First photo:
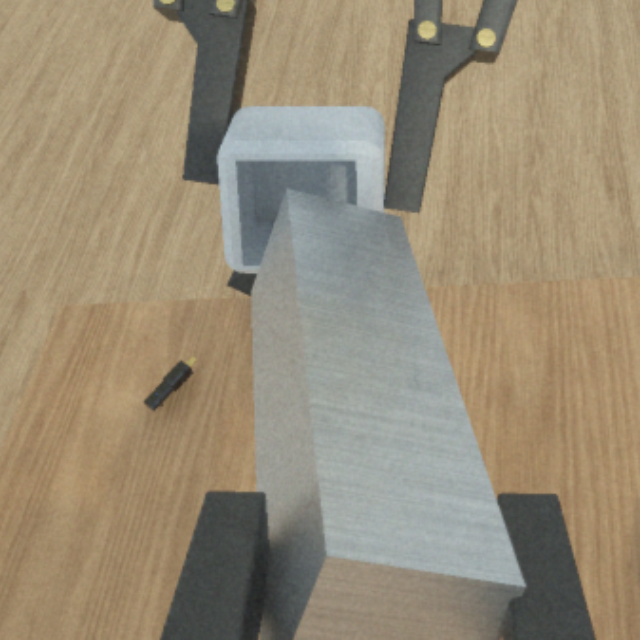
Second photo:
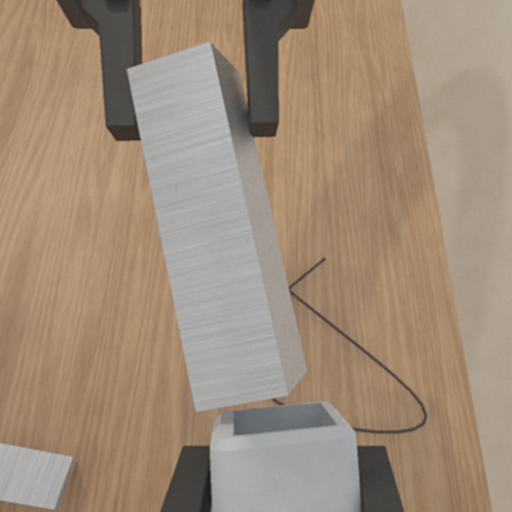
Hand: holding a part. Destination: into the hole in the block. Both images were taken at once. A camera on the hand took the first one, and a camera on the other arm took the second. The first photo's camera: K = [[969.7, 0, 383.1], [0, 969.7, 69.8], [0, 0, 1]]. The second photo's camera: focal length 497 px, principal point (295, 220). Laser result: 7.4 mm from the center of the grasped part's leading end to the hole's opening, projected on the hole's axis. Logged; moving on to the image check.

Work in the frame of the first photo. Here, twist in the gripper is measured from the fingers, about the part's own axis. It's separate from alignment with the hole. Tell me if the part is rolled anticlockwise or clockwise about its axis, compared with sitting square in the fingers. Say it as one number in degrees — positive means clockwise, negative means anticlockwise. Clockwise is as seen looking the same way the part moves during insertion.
+20

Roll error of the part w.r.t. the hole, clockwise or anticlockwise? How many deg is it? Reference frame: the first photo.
20 degrees clockwise

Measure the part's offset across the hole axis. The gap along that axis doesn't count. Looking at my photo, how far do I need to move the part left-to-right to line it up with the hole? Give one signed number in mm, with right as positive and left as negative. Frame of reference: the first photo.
-8.1 mm

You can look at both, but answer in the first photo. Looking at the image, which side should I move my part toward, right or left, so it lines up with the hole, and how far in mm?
Left, 8.1 mm

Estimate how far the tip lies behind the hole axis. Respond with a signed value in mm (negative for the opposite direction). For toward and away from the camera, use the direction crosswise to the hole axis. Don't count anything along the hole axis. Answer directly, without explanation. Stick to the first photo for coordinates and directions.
+5.3

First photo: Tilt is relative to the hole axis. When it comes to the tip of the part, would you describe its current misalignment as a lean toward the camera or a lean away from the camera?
Away

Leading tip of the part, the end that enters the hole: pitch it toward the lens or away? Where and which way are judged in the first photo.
Toward the lens

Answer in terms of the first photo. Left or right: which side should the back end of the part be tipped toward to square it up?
Left
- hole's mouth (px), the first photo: (298, 214)
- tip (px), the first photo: (325, 254)
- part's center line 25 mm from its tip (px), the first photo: (335, 313)
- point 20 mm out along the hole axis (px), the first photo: (289, 257)
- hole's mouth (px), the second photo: (281, 417)
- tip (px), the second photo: (255, 389)
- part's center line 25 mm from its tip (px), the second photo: (238, 311)
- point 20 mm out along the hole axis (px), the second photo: (277, 349)
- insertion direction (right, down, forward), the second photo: [0.07, 0.99, -0.13]
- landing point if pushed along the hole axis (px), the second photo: (256, 414)
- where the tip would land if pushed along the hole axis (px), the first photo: (328, 238)

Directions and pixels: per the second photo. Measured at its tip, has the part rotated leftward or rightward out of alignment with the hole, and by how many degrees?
Rightward, 9°

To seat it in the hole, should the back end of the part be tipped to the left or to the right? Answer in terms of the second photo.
right
